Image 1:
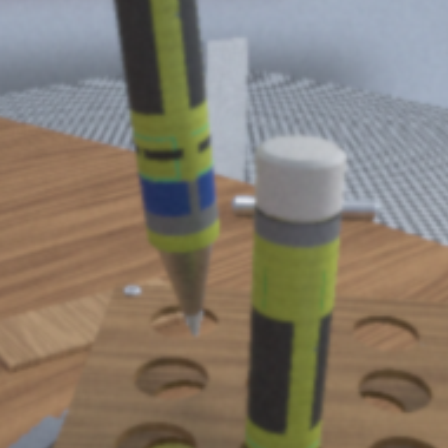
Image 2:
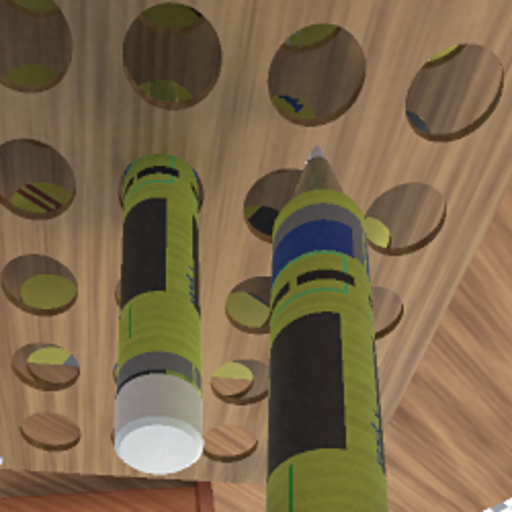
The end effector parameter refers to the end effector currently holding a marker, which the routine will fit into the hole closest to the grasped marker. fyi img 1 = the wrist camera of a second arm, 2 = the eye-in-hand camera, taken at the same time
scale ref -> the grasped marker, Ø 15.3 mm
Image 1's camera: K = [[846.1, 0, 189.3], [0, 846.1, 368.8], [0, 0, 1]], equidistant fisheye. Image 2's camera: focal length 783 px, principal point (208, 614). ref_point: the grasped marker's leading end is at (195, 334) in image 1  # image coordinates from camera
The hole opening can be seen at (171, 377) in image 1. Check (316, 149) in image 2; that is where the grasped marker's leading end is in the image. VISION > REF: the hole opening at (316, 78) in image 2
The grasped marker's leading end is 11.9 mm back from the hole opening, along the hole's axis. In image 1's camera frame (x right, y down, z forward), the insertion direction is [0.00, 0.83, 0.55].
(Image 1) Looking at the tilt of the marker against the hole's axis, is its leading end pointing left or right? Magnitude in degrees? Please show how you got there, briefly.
Leading end at (195, 334)
50 mm back along its center line: (171, 130)
If it were straight, that would be at (195, 122)
The difference has a component of 24.5 px left
At about 5.02 px/mm, that's 24.5 / 5.02 = 4.9 mm
Its tail end leans asin(4.9 / 50) = 6° that way, so its leading end points right
Answer: right, 6°
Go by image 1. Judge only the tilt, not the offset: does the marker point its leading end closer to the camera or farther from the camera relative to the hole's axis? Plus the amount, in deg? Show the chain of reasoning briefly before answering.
If it were straight, the marker would be seen about 59° from end-on
It's seen about 54° from end-on
Its tail end leans 59 - 54 = 5° closer to the camera, so its leading end points farther from the camera
Answer: farther, 5°
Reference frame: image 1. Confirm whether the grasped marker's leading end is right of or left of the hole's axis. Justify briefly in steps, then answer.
Leading end at (195, 334), hole at (171, 377)
Gap along the axis ≈ 11.9 mm
Pushed straight in, it lands at (195, 377)
Its miss has a component of 24.3 px right
Scale that way ≈ 4.24 px/mm
Offset = 24.3 / 4.24 = 5.7 mm
Answer: right
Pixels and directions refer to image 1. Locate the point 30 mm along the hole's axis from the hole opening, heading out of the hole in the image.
(169, 263)
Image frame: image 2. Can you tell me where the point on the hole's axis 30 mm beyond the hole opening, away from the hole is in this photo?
(331, 185)
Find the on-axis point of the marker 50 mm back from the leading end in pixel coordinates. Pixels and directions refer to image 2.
(321, 328)
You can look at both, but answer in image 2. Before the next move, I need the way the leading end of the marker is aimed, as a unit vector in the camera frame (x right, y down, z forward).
[0.06, -0.85, 0.53]
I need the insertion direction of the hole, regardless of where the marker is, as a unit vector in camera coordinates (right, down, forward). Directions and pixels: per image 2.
[-0.02, -0.90, 0.44]
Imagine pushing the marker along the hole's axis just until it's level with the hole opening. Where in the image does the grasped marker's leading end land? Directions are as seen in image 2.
(311, 110)
